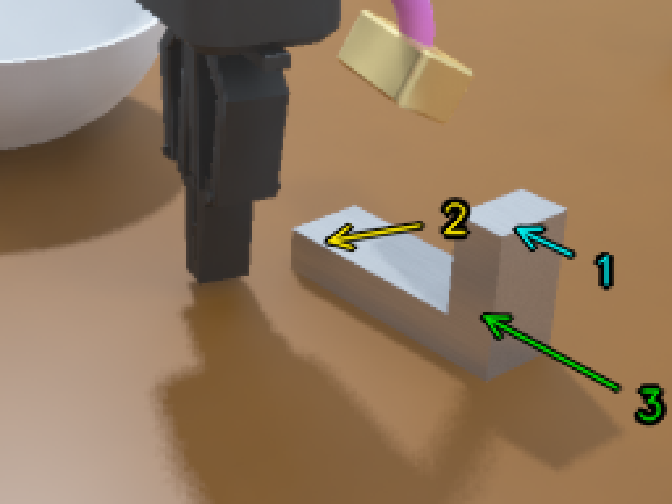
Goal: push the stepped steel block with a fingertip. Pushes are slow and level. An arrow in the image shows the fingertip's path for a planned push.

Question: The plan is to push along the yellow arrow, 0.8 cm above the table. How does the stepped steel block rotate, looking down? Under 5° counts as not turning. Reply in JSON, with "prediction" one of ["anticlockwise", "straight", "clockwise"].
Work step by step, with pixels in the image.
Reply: The push goes from (420, 225) to (330, 240).
In the image, it goes mostly left.
The center of mass is at (442, 280). Projected to the push's height, it's at (440, 303).
The push's line passes above the center of mass.
Pushing left, above the center of mass, turns it counterclockwise.
Answer: {"prediction": "anticlockwise"}
